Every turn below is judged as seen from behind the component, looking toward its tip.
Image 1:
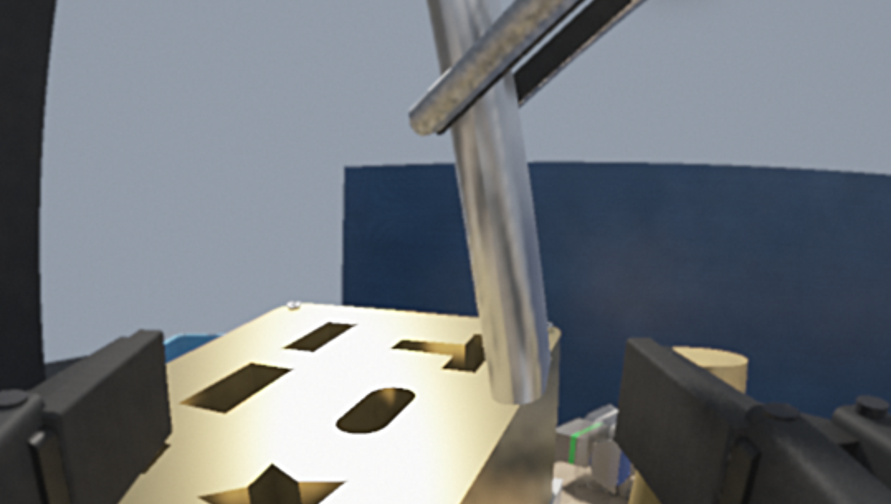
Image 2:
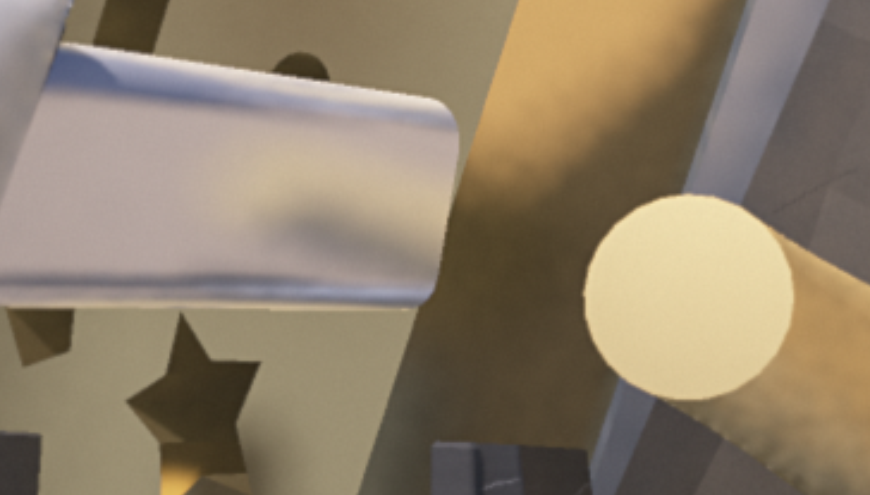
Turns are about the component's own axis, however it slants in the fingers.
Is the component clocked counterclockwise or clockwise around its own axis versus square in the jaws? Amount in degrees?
Counterclockwise, 15°
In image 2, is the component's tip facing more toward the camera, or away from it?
Away
